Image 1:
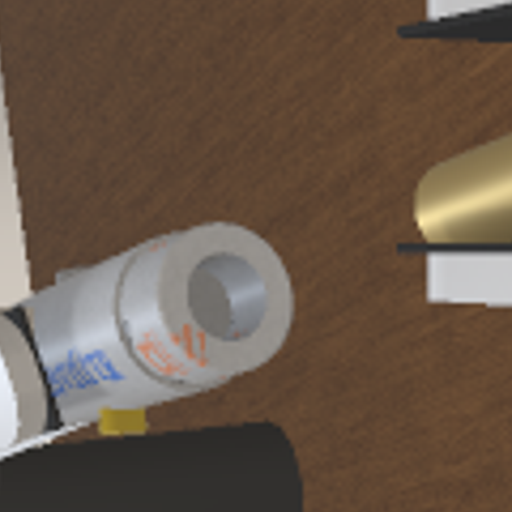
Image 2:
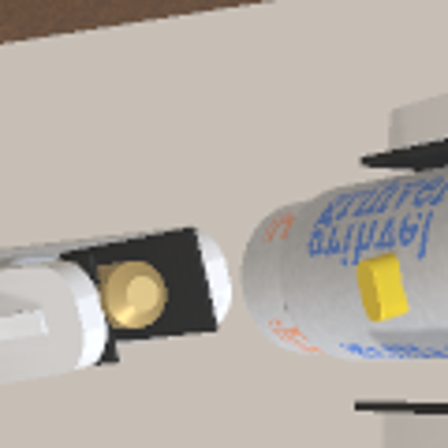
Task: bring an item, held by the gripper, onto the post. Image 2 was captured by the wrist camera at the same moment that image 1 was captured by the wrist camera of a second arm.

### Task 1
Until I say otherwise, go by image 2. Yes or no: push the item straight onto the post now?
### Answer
Yes. It's lined up and straight, so push it straight on.
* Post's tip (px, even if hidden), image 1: (445, 216)
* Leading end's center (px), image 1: (227, 296)
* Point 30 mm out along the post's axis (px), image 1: (263, 283)
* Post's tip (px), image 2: (142, 293)
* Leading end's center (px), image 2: (305, 277)
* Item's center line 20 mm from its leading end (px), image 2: (425, 266)
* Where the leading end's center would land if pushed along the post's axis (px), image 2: (142, 293)
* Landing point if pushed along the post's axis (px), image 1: (445, 216)
